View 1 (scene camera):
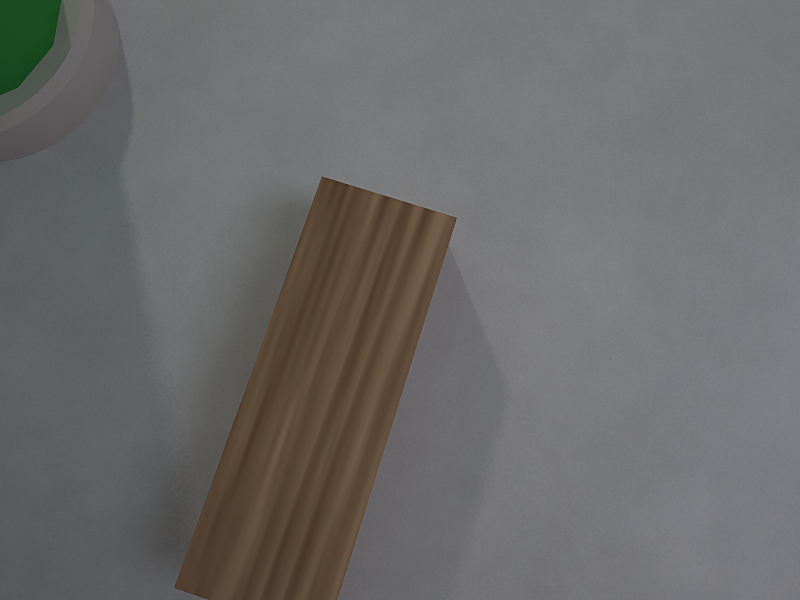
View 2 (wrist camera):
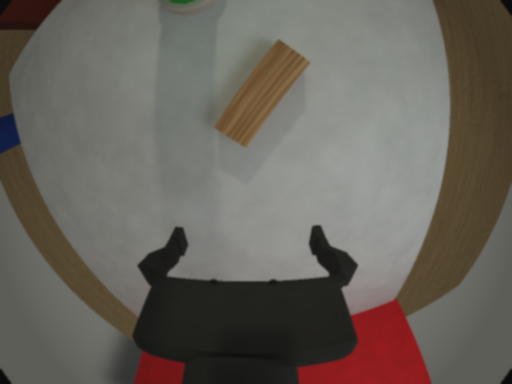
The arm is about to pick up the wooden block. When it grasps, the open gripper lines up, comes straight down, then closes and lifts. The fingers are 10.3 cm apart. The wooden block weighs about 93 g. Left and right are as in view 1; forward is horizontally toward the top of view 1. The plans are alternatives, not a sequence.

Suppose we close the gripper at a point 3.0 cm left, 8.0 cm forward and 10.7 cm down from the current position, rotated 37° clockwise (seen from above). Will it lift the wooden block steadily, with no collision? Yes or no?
Yes

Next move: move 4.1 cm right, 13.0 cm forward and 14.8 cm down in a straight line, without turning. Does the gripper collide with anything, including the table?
Yes.

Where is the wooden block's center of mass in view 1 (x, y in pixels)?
(329, 392)

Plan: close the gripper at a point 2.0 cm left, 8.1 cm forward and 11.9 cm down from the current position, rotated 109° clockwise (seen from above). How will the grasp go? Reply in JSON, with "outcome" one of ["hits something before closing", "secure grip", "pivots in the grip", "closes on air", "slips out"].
{"outcome": "hits something before closing"}

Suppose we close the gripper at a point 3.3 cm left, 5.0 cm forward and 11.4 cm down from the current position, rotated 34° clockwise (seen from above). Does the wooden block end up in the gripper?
Yes

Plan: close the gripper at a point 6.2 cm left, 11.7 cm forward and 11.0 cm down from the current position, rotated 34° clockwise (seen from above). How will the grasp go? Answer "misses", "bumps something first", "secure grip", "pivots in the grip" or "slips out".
bumps something first

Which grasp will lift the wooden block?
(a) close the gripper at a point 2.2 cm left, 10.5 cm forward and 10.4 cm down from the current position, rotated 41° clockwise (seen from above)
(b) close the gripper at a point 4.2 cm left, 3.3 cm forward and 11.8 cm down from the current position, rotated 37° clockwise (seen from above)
(a)

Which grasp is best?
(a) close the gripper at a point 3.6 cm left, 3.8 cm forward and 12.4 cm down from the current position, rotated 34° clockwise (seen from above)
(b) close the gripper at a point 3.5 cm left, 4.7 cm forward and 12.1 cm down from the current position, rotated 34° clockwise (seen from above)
(b)

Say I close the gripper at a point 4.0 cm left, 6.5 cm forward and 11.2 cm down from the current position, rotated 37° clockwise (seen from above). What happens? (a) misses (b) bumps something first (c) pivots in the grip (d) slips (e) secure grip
e

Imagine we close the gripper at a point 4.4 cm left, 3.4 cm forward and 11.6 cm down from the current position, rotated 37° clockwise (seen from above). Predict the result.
The fingers miss it, and close on air.

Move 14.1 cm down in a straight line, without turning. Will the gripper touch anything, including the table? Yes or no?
Yes

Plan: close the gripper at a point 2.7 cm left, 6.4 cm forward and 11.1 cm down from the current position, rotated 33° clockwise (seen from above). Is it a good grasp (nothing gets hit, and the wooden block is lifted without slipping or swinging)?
Yes.

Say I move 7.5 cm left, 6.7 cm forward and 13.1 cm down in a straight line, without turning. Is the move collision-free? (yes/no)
no
